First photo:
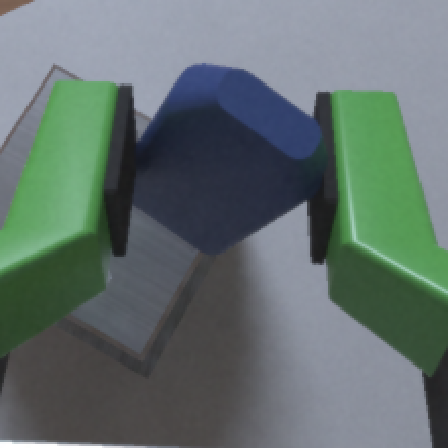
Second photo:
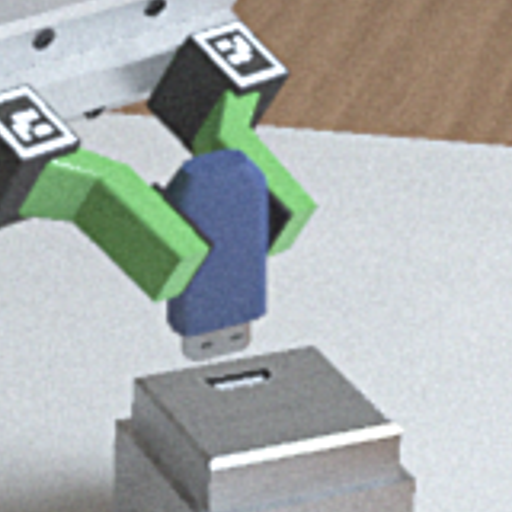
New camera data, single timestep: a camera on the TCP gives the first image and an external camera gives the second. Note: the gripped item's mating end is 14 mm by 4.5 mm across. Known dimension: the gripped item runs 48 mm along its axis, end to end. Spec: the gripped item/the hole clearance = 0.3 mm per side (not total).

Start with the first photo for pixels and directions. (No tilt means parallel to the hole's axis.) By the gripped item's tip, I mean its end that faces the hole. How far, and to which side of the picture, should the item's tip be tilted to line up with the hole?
12° to the right
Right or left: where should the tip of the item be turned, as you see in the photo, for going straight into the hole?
right
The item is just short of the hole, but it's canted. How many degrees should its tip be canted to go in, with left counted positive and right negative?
-12°
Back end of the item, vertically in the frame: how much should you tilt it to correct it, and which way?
6°, down
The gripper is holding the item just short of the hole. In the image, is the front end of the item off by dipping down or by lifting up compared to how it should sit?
down
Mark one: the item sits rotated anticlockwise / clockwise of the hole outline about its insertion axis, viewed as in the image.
clockwise
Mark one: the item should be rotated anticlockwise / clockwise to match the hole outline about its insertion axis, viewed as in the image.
anticlockwise
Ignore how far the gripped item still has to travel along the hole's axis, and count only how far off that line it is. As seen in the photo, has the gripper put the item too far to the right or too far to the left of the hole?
It has put it too far to the right.
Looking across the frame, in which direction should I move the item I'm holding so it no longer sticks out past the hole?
To the left.
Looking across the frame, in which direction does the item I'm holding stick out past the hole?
To the right.
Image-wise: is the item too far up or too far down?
Too far up
